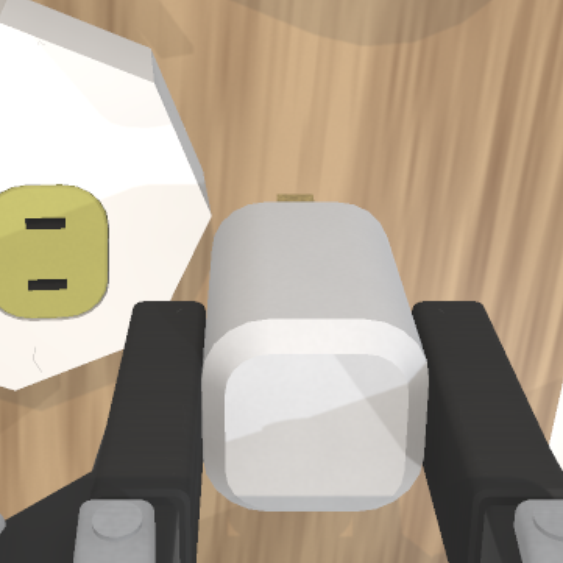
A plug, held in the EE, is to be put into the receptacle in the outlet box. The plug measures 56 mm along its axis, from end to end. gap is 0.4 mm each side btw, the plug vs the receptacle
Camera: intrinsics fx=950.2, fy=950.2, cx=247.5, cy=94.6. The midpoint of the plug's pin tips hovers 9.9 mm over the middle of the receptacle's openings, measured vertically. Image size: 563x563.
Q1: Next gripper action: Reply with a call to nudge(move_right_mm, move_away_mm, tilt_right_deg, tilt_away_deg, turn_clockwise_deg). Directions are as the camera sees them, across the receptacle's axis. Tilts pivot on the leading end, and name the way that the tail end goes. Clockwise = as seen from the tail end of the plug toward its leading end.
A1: nudge(-44.4, 5.0, 7, 4, 2)
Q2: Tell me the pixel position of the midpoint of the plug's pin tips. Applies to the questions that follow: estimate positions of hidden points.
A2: (294,230)
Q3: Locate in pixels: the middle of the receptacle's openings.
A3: (46,254)
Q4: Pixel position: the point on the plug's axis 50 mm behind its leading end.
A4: (312,402)
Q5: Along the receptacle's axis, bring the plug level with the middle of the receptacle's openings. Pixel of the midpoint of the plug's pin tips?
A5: (284,204)
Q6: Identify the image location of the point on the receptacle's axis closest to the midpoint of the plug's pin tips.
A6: (42,283)
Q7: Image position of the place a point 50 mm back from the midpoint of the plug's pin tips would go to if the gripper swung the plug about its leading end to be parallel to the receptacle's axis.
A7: (360,419)
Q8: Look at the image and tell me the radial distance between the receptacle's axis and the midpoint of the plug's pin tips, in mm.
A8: 45 mm
